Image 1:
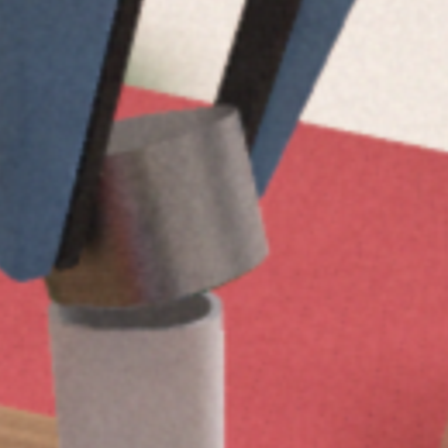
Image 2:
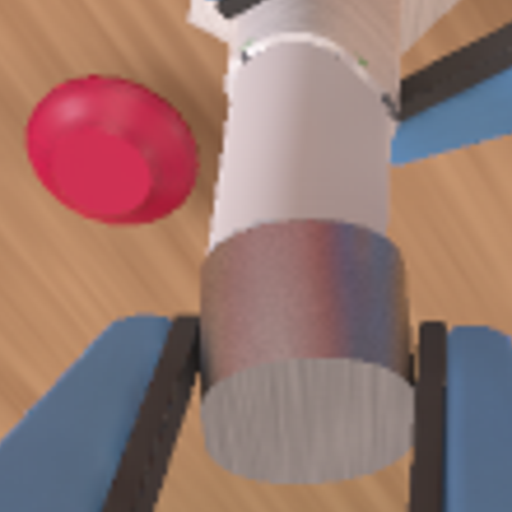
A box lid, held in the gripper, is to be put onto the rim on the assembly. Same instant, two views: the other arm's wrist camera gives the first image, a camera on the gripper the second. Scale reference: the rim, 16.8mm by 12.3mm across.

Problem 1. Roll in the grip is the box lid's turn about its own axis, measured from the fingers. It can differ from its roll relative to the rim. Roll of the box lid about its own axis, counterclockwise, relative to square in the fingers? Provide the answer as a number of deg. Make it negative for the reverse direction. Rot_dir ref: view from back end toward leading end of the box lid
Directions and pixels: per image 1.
-1.4

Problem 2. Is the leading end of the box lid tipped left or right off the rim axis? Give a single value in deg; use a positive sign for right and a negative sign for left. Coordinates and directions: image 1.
12.4

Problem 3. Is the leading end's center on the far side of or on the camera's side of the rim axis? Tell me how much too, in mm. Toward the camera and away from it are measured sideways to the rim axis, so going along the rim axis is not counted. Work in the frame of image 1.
Camera's side, 3.7 mm

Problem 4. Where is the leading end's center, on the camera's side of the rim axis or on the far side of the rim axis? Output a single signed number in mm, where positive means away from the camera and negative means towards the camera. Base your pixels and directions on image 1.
-3.7

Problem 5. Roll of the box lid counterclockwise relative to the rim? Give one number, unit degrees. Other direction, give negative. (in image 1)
-39.2

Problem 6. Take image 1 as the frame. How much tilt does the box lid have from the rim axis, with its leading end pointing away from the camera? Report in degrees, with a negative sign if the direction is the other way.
-4.8

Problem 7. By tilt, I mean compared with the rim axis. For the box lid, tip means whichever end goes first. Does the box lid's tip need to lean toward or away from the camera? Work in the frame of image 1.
It needs to lean away from the camera.
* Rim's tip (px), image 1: [135, 306]
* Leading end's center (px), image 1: [157, 275]
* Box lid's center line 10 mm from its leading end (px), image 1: [129, 167]
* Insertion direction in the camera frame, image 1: [0.00, 0.87, 0.50]
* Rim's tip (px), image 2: [296, 287]
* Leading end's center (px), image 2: [304, 289]
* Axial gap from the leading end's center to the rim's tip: 4.3 mm
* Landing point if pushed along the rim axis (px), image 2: [307, 253]
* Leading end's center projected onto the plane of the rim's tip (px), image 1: [159, 319]
